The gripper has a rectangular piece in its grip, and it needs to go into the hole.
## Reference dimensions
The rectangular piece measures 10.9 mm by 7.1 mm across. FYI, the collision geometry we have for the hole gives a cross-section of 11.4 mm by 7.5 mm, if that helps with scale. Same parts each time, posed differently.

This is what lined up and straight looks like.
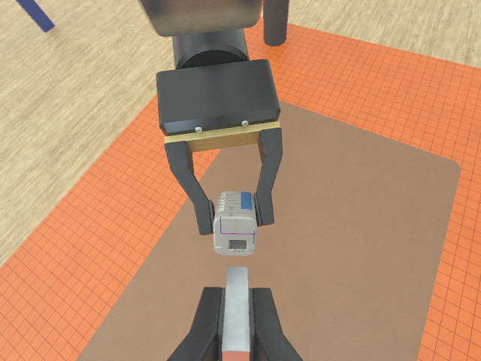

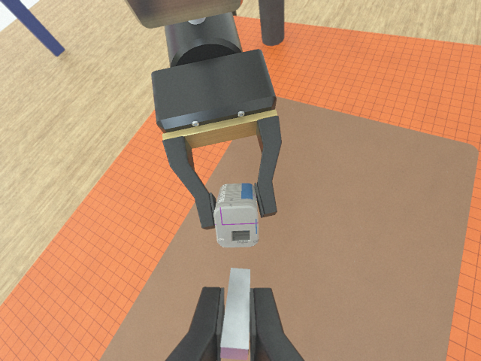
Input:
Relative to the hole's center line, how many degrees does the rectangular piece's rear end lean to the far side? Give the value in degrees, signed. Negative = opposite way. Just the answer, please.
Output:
-3
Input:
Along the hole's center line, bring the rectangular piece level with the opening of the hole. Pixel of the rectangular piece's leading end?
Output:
[240, 247]

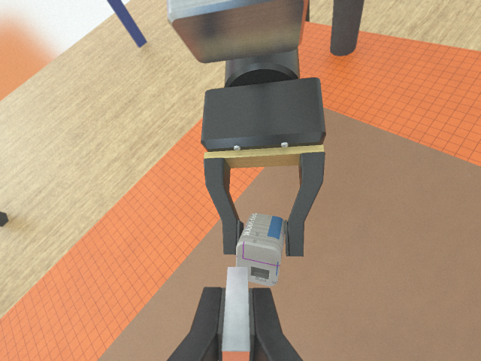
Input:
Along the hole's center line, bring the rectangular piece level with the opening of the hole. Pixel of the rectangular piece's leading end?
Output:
[242, 257]
